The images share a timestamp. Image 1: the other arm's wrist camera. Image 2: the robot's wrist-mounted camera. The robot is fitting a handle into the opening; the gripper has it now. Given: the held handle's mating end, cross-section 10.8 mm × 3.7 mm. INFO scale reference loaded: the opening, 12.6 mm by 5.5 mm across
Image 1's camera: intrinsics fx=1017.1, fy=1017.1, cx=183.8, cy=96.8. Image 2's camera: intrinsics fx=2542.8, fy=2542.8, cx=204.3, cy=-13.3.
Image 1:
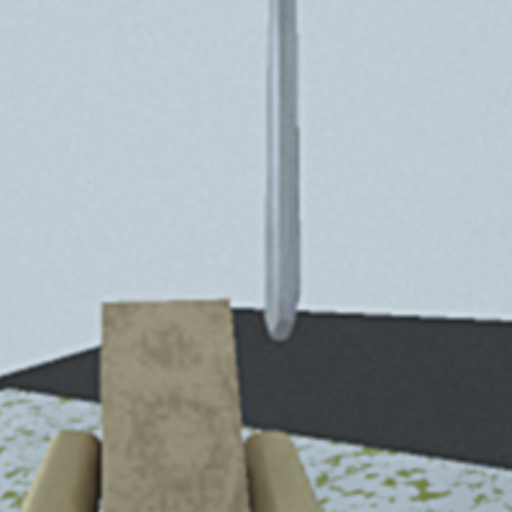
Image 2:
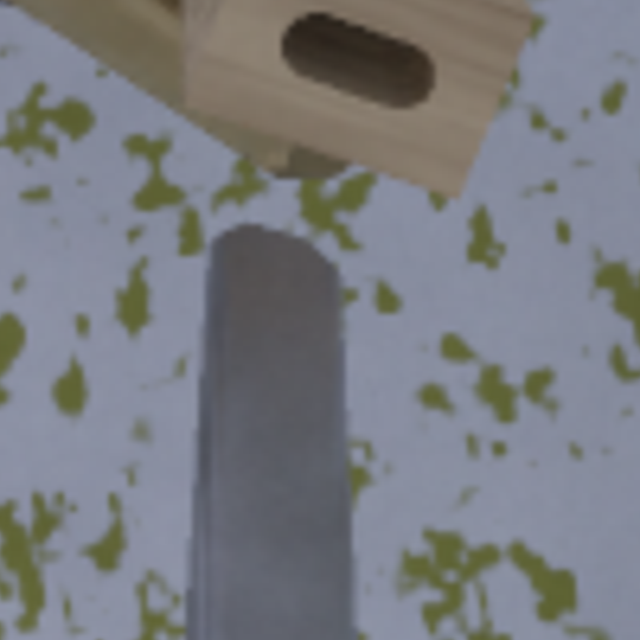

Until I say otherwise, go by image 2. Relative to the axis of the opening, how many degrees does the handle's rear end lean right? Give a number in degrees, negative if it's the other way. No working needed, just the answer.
-3
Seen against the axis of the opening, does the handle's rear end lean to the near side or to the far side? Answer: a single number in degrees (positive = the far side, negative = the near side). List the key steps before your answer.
Leading end at (274, 242)
30 mm back along its center line: (273, 444)
If it were straight, that would be at (291, 402)
The difference has a component of 39.5 px to the far side
At about 13.42 px/mm, that's 39.5 / 13.42 = 2.9 mm
Its rear end leans asin(2.9 / 30) = 6° that way, so its leading end points to the near side
Final answer: 6
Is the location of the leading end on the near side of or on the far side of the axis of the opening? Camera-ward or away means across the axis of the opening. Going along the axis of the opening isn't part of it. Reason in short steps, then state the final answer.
Image 2: leading end at (274, 242), opening at (358, 61)
Image 1: leading end at (282, 330), opening at (161, 338)
Let g be the gap along the axis, d the offset away from image 2's camera, and s the offset to the right in image 2
s ≈ -8.9 mm
In image 2 it looks 12.5 mm out along the axis: 0.3 g + 0.95 d + 0.07 s = 12.5
In image 1 it looks 0.2 mm out along the axis: 0.92 g - 0.22 d - 0.33 s = 0.2
Solving: g = 0.3 mm, d = 13.7 mm
Final answer: far side
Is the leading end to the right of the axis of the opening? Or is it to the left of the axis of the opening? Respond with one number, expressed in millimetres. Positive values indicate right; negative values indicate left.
-8.9
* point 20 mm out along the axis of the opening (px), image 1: (155, 208)
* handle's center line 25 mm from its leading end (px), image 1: (282, 173)
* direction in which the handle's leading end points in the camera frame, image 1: [-0.06, 0.80, -0.60]
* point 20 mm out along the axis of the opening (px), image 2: (378, 145)
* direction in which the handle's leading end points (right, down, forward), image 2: [0.03, -0.37, 0.93]
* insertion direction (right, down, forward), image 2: [-0.01, -0.27, 0.96]
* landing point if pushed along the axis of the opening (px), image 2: (274, 241)
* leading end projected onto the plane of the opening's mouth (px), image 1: (282, 332)
